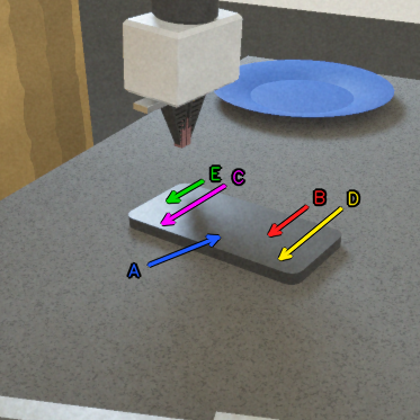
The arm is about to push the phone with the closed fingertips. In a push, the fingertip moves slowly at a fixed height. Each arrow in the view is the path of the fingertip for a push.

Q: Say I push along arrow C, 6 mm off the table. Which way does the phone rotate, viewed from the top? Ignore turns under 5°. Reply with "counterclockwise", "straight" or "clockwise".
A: counterclockwise

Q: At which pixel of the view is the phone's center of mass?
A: [233, 228]

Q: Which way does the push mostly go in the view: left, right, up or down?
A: left

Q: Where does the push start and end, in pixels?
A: From [224, 186] to [163, 223]
